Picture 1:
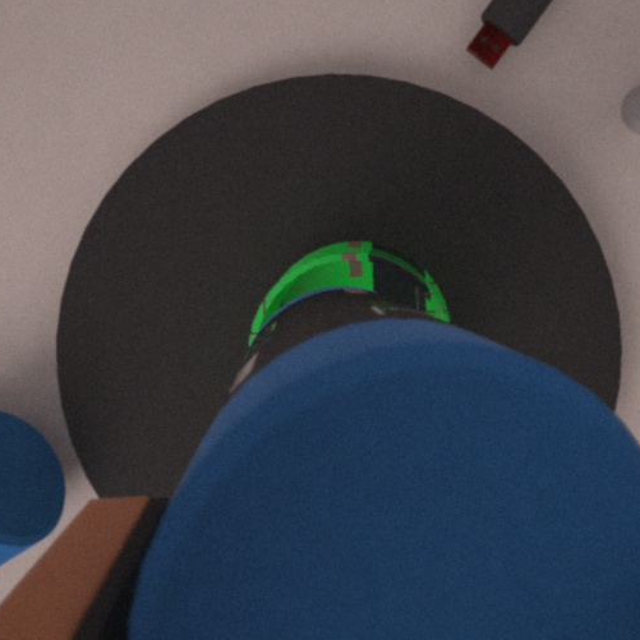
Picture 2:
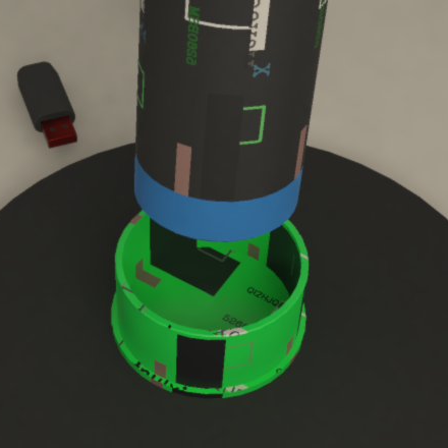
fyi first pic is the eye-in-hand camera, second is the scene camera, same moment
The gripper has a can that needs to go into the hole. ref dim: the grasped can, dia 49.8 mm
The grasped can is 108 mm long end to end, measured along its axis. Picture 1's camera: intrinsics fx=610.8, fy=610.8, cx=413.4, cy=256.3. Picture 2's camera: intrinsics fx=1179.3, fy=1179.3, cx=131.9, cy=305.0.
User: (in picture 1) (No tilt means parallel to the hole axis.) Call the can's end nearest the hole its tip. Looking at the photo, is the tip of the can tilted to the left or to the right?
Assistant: To the left.

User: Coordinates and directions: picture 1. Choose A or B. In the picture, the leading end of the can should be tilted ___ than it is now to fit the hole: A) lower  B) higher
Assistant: B

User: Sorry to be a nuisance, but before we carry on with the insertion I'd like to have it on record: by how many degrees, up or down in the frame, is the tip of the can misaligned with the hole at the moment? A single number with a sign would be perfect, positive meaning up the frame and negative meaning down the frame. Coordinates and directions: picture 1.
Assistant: -4°
